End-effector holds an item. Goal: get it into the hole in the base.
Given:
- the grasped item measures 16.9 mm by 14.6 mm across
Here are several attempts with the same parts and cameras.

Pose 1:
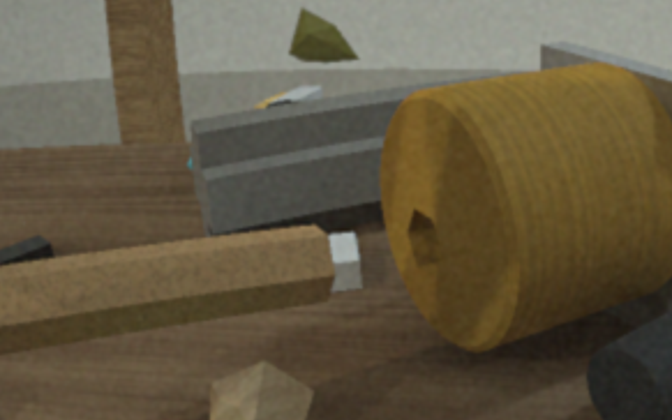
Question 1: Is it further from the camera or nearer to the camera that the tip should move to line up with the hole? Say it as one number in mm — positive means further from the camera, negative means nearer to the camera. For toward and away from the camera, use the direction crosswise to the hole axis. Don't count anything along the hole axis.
+4.3
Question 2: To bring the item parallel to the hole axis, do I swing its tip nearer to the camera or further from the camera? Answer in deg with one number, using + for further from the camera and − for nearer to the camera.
-1
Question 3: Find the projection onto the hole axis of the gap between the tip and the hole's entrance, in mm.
27.1

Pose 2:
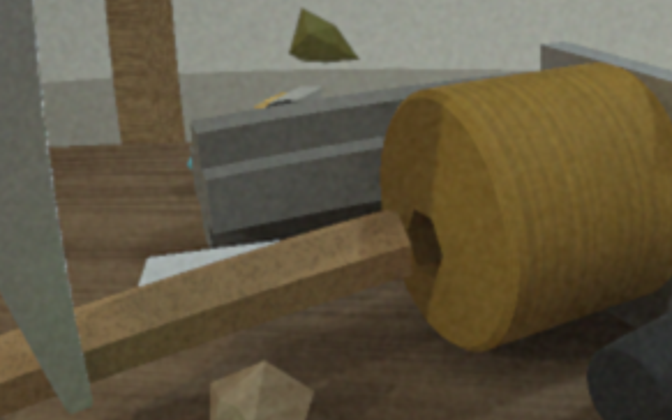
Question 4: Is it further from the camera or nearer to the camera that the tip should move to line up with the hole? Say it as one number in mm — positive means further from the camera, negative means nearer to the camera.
+0.8
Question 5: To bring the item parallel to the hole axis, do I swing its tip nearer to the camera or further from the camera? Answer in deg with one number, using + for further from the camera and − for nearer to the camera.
+7
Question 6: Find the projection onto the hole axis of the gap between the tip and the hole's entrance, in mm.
6.6

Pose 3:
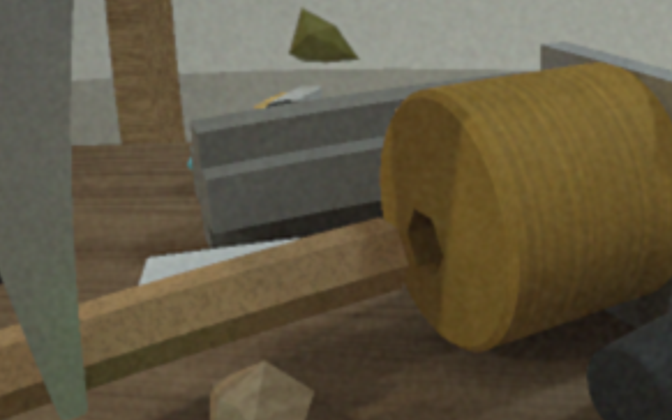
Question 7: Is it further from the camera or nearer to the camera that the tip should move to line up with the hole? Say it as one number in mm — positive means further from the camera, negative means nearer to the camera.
0.0
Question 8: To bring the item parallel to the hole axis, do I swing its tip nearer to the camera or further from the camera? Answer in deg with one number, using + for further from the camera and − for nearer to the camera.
0
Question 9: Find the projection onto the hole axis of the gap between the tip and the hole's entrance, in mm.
8.8

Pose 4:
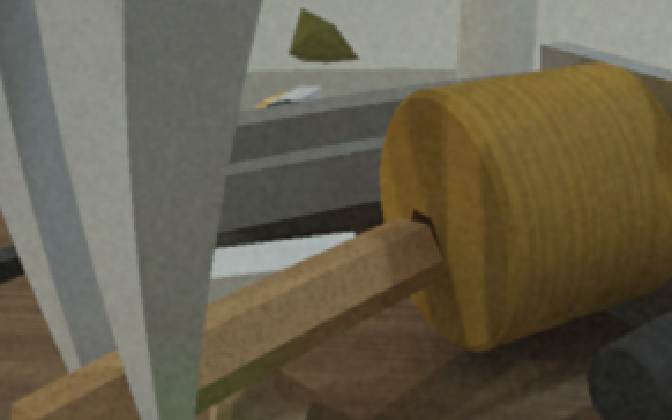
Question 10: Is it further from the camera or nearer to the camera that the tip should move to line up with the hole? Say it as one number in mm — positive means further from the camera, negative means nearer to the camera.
+3.0
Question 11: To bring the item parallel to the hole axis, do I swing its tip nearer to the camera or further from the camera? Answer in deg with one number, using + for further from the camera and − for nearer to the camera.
-20
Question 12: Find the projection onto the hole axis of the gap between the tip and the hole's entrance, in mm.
4.4

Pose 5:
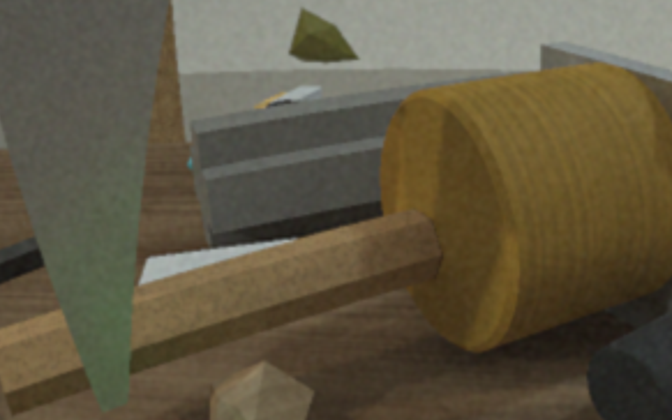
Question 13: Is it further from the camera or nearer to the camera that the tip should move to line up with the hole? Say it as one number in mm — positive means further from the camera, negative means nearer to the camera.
+0.1
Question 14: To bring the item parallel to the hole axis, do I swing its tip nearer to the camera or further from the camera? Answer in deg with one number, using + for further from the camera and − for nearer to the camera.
0
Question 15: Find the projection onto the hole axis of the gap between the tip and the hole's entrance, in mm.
0.2

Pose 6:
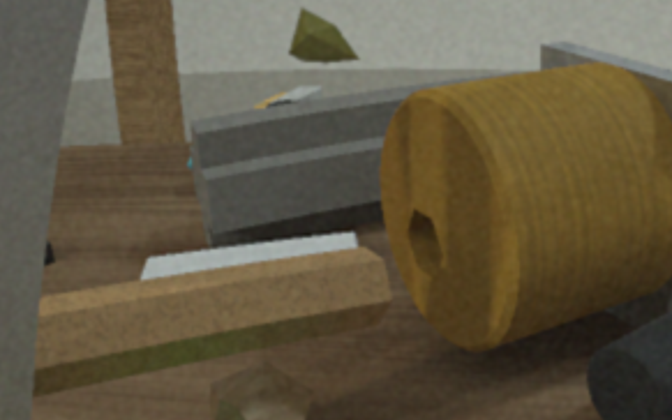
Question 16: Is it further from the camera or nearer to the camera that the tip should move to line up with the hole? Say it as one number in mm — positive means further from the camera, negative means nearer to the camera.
+11.9
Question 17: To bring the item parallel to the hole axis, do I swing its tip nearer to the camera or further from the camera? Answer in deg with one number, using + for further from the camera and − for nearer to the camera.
-8
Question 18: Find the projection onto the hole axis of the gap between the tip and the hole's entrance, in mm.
20.4

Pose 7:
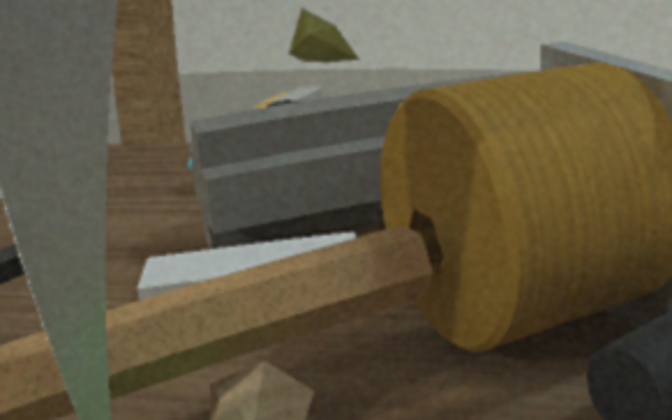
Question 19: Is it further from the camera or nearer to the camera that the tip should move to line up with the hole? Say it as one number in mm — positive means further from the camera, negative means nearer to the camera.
+4.1
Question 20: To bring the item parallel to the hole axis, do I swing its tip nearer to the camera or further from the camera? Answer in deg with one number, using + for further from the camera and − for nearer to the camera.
0
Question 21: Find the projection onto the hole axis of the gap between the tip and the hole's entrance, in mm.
5.4

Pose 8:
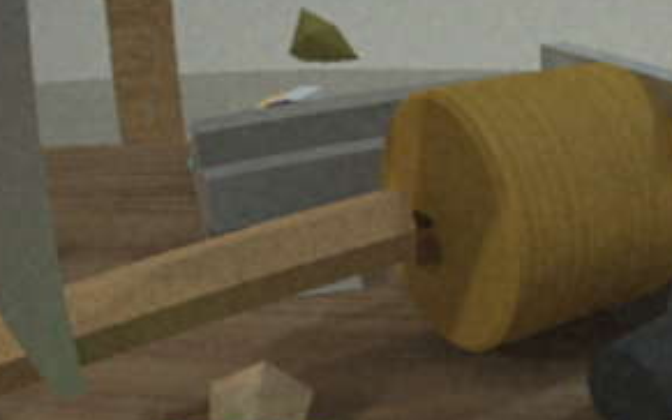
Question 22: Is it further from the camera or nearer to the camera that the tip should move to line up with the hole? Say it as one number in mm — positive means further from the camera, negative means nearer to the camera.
+9.8
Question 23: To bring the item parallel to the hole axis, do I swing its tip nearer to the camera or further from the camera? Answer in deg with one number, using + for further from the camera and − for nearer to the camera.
+8
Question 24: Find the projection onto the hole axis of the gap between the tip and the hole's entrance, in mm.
8.3
